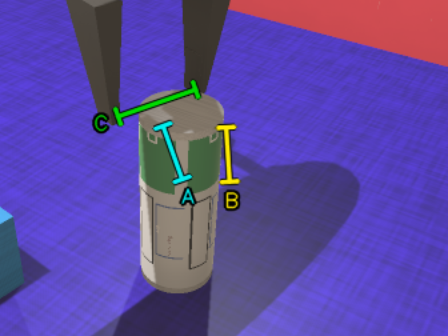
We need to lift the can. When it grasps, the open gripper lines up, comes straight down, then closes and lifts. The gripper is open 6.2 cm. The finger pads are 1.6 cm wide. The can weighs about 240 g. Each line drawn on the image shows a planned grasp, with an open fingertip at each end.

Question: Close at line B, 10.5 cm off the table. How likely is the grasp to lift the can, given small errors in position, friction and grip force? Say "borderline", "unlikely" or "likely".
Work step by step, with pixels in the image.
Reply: Open fingertips: (229, 181) and (226, 127)
Way in: clear.
The fingers overlap it by 2.9 cm from their tips.
They meet a corner or a slope.
That's too steep for friction to hold.
Answer: unlikely
